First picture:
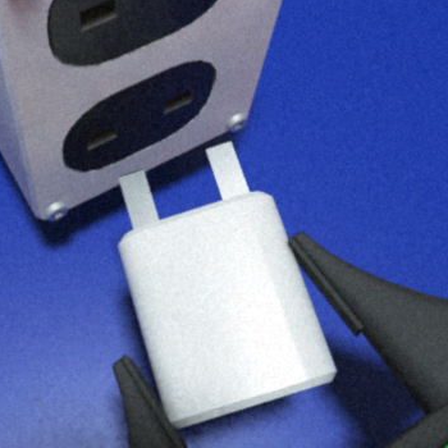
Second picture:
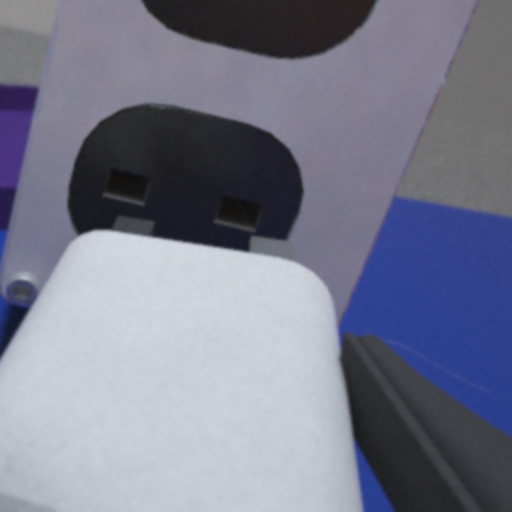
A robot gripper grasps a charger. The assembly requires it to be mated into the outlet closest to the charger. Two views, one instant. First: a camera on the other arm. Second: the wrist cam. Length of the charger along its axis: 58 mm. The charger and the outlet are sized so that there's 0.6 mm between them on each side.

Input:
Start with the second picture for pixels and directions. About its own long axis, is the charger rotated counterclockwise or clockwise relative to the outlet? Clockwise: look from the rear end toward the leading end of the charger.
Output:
counterclockwise
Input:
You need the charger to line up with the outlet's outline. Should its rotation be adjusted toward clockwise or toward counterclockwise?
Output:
It should be adjusted toward clockwise.
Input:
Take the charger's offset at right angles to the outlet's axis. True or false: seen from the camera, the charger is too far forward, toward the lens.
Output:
False
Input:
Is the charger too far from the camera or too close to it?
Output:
Too far from the camera, by 0.7 mm.
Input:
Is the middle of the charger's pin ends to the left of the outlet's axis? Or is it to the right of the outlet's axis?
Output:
right
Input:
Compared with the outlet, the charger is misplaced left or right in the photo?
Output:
Right
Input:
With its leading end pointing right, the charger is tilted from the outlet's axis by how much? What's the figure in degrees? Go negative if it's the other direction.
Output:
15
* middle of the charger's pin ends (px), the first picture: (174, 160)
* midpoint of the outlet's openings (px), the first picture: (141, 119)
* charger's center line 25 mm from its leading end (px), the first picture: (206, 258)
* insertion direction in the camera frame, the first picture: [-0.49, -0.76, 0.41]
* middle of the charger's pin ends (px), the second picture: (201, 237)
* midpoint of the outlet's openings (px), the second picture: (183, 199)
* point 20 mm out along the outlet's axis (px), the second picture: (198, 254)
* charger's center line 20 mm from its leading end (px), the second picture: (184, 314)
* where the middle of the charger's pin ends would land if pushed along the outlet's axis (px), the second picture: (190, 201)
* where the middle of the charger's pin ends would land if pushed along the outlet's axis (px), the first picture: (146, 116)
